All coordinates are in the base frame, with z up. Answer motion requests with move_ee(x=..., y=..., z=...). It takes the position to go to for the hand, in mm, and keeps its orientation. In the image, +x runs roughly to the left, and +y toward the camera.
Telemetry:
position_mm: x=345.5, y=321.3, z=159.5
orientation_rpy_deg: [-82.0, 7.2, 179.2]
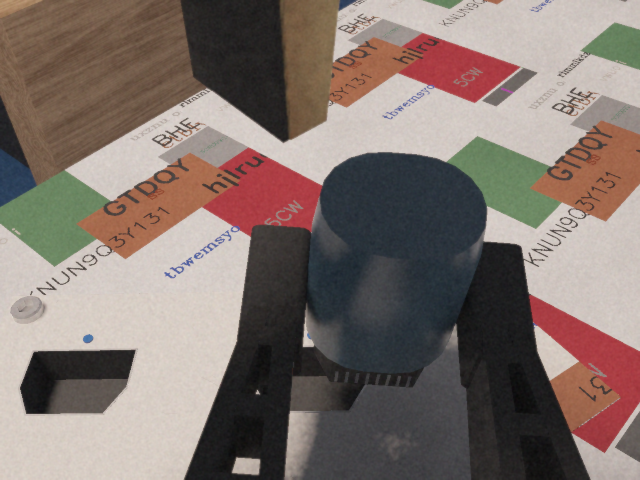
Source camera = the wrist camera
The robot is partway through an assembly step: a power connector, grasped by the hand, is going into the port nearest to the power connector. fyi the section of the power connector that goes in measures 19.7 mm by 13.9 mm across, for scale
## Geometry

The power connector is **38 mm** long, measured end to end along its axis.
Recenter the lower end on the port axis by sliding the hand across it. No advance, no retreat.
move_ee(x=356.7, y=319.2, z=159.5)
